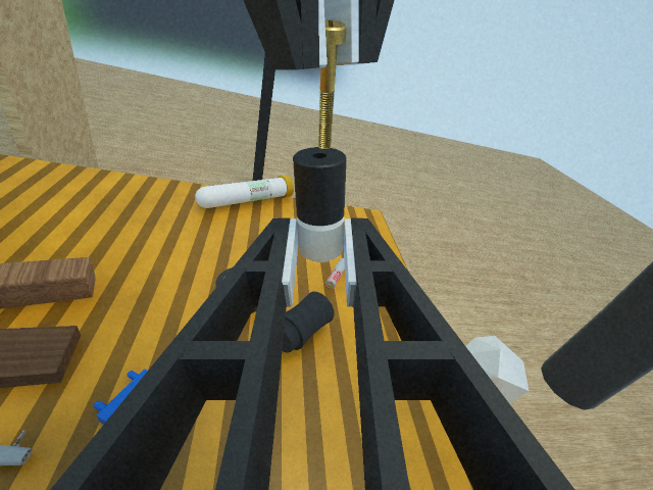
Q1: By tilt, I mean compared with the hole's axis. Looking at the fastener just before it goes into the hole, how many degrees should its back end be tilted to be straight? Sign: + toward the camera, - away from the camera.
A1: -12°
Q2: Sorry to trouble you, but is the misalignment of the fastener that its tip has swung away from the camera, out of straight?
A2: Yes
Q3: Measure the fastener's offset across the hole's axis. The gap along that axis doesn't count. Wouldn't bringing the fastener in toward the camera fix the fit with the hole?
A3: No
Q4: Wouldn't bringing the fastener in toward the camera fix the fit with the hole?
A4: No
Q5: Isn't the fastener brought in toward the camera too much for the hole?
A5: Yes
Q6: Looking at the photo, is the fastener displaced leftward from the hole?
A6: No
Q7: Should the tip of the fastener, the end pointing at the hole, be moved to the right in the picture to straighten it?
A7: Yes
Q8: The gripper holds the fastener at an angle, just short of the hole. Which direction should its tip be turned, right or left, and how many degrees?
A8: Right, 3 degrees
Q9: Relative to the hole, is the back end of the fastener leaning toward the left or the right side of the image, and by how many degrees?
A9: Toward the right side, 3 degrees
